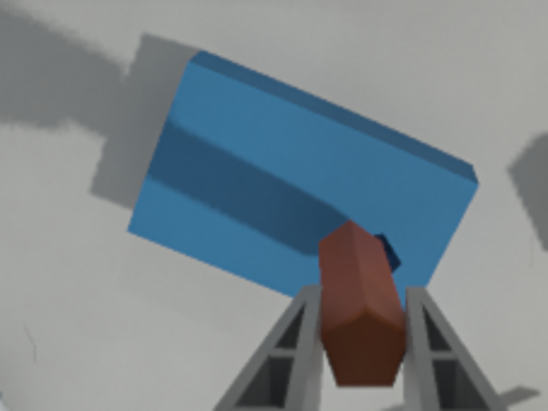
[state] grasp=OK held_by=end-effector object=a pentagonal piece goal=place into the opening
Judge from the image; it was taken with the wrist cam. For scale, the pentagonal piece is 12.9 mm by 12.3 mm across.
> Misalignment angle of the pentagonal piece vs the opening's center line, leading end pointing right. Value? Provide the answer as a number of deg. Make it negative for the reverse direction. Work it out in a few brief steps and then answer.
Leading end at (350, 250)
50 mm back along its center line: (361, 322)
If it were straight, that would be at (341, 369)
The difference has a component of 17.5 px right
At about 6.38 px/mm, that's 17.5 / 6.38 = 2.7 mm
Its tail end leans asin(2.7 / 50) = 3° that way, so its leading end points left
Answer: -3
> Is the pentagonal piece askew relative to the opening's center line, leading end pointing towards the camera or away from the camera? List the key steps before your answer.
If it were straight, the pentagonal piece would be seen about 22° from end-on
It's seen about 13° from end-on
Its tail end leans 22 - 13 = 9° towards the camera, so its leading end points away from the camera
Answer: away
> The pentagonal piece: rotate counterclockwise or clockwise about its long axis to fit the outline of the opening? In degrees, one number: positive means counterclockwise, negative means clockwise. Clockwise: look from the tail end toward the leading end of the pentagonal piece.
-23
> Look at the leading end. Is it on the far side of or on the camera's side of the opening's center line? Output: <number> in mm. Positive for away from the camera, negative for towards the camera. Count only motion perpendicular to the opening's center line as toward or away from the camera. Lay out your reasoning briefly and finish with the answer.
Leading end at (350, 250), opening at (370, 260)
Gap along the axis ≈ 5.3 mm
Pushed straight in, it lands at (350, 241)
Its miss has a component of 18.2 px towards the camera
Scale that way ≈ 4.3 px/mm
Offset = 18.2 / 4.3 = 4.2 mm
Answer: -4.2
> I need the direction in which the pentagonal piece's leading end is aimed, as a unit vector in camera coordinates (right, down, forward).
[-0.05, -0.33, 0.94]
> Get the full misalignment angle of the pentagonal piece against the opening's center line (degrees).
10°
